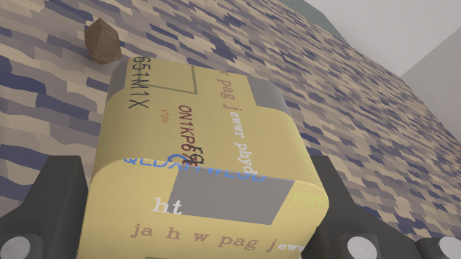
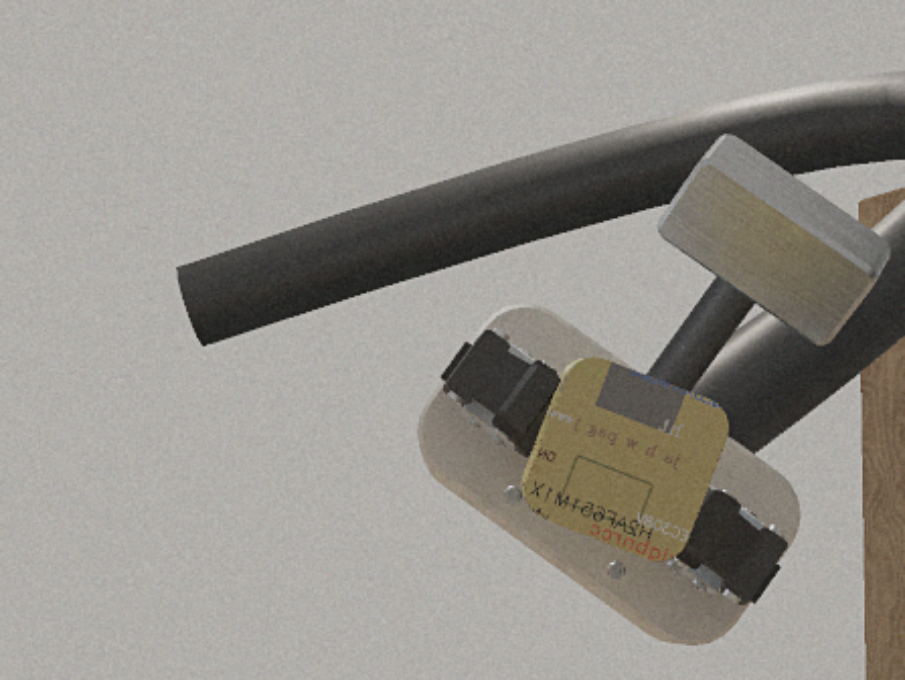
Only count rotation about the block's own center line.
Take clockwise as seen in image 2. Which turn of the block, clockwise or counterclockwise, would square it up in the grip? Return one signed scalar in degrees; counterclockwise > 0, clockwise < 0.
-14
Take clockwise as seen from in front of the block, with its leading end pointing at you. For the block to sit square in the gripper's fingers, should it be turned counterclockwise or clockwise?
Clockwise
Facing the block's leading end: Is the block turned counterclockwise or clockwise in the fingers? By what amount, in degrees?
Counterclockwise, 14°
